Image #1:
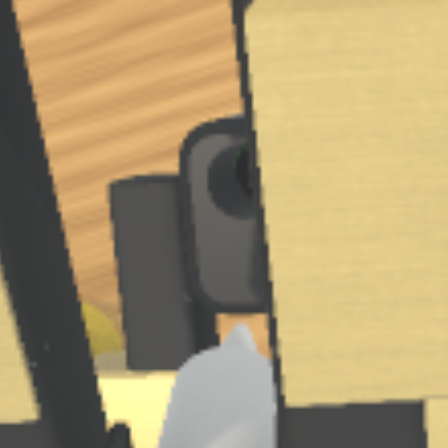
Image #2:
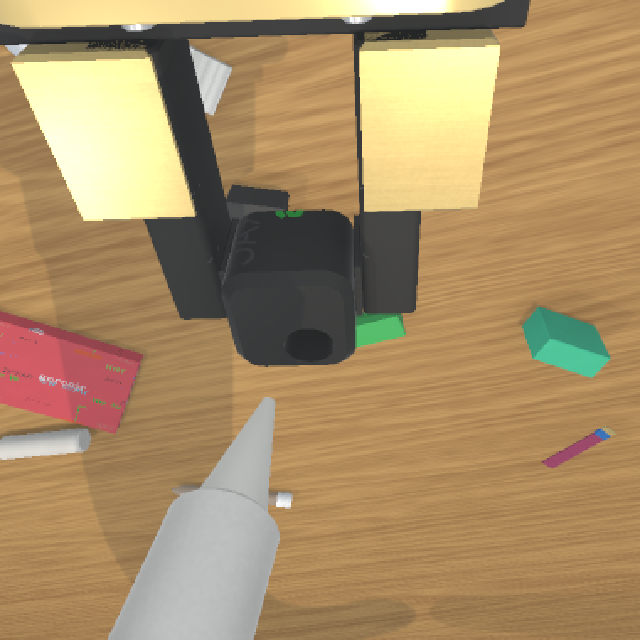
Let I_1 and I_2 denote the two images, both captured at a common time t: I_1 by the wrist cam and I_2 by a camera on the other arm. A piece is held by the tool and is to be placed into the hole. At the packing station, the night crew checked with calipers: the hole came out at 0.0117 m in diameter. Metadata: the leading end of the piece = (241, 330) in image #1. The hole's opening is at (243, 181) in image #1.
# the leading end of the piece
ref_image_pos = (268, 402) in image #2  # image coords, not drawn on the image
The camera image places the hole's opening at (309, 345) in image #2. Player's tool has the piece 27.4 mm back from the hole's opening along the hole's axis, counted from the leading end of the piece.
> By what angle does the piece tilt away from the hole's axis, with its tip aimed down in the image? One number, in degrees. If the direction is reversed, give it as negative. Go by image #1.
-11
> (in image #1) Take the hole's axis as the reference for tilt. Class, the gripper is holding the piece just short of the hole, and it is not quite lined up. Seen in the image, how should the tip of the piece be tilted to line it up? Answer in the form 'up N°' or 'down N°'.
down 11°
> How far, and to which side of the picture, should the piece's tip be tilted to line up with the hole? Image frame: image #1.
8° to the right
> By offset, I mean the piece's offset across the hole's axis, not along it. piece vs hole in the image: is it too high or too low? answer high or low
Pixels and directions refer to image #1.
low
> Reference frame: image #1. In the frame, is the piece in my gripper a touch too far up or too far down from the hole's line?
down
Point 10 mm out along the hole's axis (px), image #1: (229, 187)
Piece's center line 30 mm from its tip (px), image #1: (227, 425)
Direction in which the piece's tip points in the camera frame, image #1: [0.00, -0.51, 0.86]
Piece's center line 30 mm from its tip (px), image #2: (205, 576)
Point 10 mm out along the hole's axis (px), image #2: (306, 381)
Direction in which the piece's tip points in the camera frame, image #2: [0.12, -0.48, 0.87]
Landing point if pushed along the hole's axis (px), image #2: (283, 289)
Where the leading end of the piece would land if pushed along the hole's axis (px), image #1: (275, 297)
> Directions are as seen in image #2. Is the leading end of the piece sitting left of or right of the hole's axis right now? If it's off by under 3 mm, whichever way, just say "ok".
Left
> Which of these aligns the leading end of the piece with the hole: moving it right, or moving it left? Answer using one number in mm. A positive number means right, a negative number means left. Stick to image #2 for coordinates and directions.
6.8
